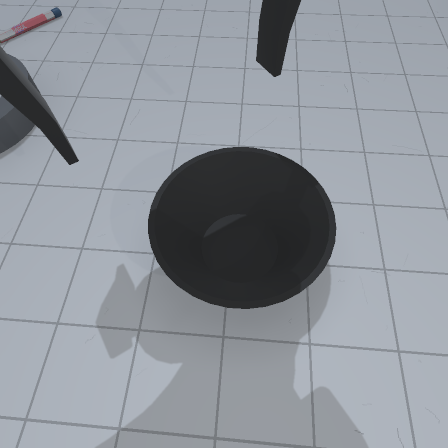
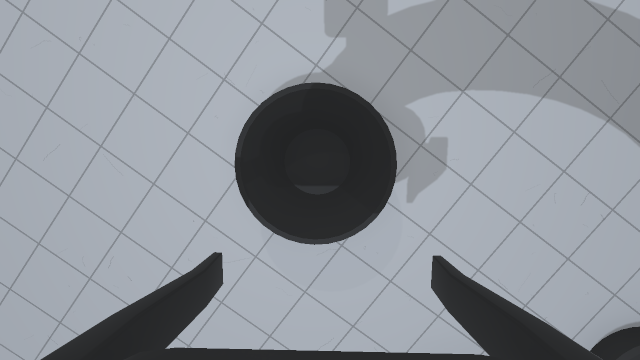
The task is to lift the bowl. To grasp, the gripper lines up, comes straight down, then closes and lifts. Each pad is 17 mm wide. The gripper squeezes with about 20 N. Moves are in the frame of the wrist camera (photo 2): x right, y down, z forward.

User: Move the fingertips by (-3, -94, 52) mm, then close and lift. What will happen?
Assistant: It slips out as the fingers close.
